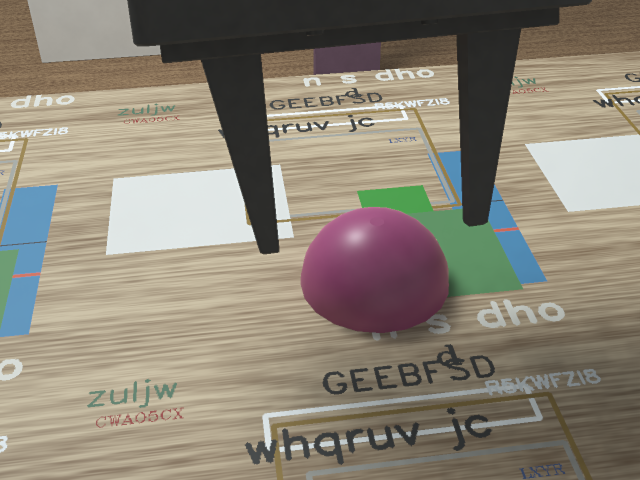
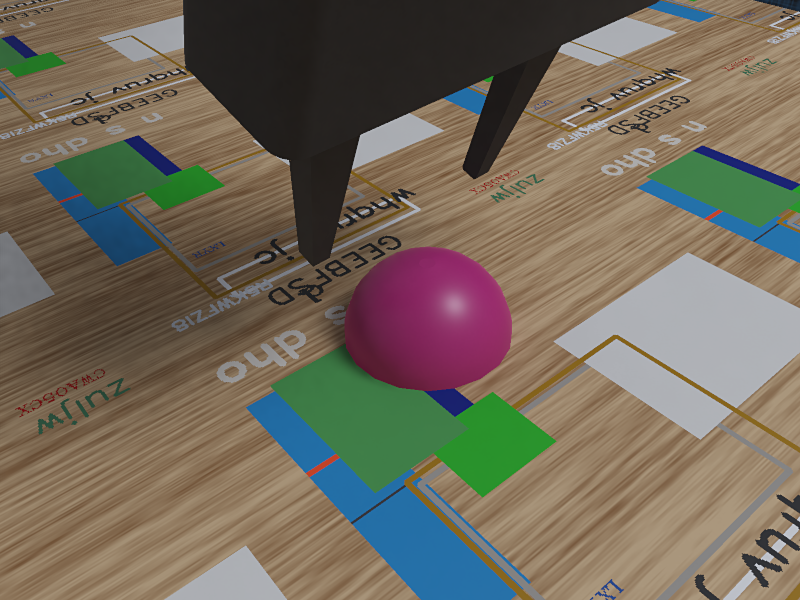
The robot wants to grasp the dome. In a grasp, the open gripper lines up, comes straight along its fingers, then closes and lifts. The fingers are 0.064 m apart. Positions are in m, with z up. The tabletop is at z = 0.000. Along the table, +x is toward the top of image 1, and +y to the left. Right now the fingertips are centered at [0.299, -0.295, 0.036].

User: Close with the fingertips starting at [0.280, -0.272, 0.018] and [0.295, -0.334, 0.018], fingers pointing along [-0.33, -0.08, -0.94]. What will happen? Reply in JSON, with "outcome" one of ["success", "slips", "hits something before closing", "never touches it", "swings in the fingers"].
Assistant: {"outcome": "never touches it"}
